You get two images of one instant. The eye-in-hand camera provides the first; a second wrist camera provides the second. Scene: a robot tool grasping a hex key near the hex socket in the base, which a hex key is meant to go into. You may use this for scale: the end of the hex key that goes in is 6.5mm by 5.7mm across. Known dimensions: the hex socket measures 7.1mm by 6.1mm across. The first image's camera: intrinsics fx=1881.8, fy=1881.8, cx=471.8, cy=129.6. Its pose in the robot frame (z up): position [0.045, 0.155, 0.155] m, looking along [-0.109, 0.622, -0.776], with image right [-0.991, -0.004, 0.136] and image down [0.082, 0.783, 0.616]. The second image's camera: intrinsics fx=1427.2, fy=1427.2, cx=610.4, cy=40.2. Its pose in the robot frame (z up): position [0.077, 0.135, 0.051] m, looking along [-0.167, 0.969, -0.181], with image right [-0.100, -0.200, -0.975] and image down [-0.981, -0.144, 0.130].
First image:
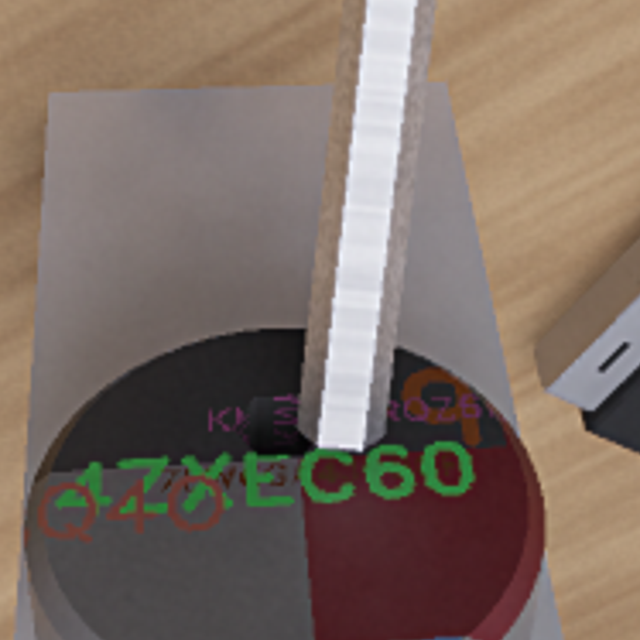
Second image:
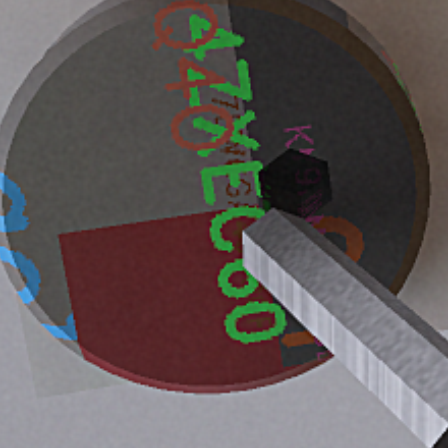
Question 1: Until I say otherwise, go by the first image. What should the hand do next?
Tilt the hex key's rear end 5 degrees to the left and 24 degrees nearer to the camera, pivoting on its tip. Roll it 6 degrees anticlockwise, as seen from its rear end. Shift the hex key 0.0045 m to the left and 0.0023 m further from the camera. Then slide it straight in.
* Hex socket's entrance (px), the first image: [279, 425]
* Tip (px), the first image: [339, 436]
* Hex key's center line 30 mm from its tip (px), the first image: [384, 45]
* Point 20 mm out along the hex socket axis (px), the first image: [280, 226]
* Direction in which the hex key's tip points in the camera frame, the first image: [-0.12, 0.96, 0.24]
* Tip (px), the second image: [272, 240]
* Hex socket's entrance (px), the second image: [295, 185]
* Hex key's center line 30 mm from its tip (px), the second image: [436, 390]
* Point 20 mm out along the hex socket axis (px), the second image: [294, 266]
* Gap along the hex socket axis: 0.0012 m
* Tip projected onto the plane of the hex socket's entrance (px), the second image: [272, 235]
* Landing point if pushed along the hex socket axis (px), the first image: [339, 448]
